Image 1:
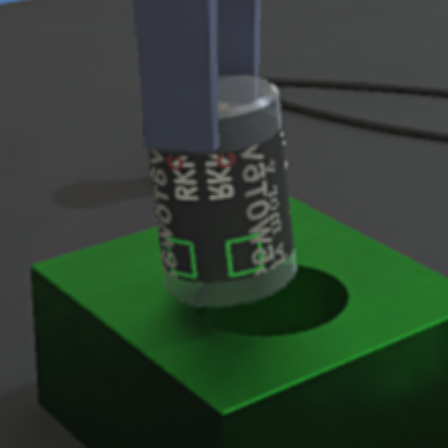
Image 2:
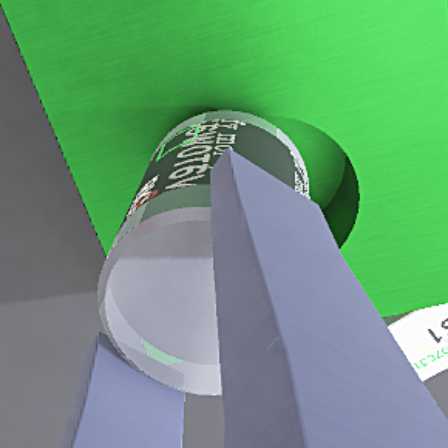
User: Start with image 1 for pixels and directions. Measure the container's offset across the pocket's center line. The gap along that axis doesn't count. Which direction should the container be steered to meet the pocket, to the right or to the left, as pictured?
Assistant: It should be steered to the right.
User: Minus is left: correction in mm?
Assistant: 14.0 mm
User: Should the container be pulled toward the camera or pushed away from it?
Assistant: pulled
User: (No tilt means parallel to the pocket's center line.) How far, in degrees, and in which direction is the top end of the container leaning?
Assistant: 5° to the left
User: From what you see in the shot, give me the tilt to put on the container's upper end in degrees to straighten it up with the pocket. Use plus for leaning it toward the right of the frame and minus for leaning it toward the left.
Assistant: 5°
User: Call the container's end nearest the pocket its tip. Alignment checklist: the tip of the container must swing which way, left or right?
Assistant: left
